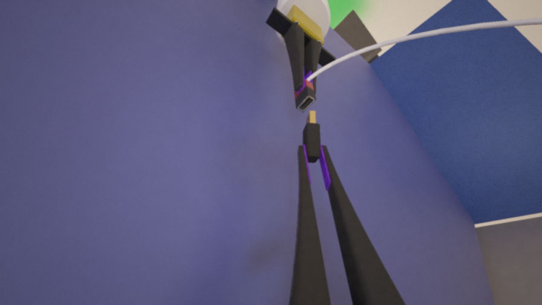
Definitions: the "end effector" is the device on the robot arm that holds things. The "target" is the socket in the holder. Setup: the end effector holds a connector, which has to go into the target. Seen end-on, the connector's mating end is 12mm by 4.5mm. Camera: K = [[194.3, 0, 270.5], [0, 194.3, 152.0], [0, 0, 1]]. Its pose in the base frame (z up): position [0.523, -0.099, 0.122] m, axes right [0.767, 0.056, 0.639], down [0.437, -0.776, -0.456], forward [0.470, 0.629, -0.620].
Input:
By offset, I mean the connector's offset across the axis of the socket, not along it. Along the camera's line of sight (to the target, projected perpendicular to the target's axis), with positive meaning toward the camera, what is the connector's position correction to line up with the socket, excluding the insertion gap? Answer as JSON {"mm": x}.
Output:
{"mm": 4.9}

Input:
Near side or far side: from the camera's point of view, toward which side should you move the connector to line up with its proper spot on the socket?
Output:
Near side

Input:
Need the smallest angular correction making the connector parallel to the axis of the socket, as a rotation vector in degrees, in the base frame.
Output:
[-17, -1, -10]
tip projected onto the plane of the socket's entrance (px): (309, 108)

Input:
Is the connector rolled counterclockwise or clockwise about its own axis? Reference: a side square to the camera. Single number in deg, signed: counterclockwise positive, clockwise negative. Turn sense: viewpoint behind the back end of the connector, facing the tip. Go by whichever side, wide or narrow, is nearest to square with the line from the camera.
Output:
-15

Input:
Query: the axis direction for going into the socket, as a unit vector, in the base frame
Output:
[0.00, 1.00, -0.07]

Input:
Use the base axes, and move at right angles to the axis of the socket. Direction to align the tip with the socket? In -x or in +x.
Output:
-x
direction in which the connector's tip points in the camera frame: [0.06, -0.92, 0.38]
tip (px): (310, 114)
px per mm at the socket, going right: 1.3
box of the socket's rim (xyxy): [298, 96, 313, 110]

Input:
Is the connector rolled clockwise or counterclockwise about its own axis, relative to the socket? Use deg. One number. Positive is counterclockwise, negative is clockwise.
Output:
29

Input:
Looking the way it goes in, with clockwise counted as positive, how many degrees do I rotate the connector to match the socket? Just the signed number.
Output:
+29
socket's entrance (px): (305, 103)

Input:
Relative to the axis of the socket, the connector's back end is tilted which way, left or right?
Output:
left

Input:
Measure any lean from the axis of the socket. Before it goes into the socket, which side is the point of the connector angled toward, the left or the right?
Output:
It's angled toward the right.

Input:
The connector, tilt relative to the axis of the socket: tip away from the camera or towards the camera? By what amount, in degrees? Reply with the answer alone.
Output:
towards, 18 deg

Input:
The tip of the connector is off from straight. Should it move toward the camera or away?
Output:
away
